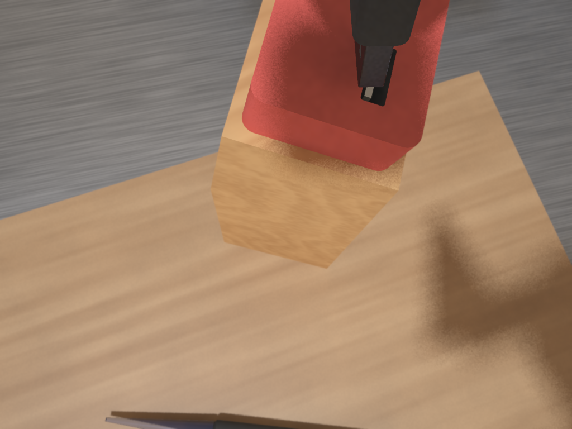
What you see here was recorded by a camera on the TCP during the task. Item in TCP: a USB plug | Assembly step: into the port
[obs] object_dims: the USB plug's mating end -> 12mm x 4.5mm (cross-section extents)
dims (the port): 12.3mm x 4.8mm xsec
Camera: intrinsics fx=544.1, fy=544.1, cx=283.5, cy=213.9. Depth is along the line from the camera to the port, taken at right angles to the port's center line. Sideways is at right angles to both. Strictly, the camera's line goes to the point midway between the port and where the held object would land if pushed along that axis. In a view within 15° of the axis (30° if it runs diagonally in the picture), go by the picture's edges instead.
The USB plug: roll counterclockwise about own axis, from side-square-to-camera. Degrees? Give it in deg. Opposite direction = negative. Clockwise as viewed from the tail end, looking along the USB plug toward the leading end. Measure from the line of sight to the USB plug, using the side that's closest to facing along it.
13
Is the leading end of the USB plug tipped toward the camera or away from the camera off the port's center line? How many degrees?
Toward, 3°
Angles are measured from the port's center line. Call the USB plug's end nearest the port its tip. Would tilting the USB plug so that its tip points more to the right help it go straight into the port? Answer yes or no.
no
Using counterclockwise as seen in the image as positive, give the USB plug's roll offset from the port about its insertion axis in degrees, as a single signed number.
14
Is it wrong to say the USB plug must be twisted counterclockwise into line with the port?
Yes
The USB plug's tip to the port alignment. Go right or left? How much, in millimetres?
Right, 3.1 mm
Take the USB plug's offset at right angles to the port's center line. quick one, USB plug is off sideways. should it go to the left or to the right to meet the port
to the right
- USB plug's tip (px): [368, 60]
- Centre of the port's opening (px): [378, 74]
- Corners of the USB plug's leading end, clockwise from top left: [353, 34], [378, 33], [383, 87], [358, 88]
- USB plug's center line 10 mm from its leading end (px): [376, 20]
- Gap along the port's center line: 3.8 mm
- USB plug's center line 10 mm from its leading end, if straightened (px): [388, 30]
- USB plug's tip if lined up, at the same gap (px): [386, 64]
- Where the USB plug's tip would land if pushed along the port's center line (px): [361, 70]
